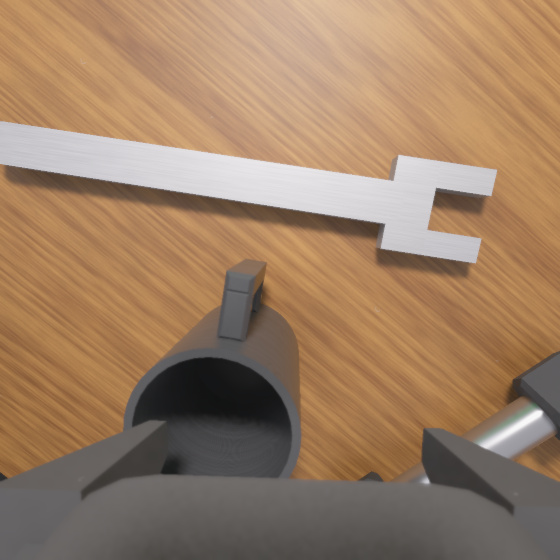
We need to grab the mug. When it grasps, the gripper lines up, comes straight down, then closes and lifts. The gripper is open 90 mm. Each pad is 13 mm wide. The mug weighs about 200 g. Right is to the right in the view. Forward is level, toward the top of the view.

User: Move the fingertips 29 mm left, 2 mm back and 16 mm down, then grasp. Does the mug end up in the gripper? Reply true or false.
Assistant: true

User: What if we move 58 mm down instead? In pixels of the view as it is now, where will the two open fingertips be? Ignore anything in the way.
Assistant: [205, 374] and [383, 378]

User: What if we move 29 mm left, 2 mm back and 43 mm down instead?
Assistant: [137, 389] and [327, 394]
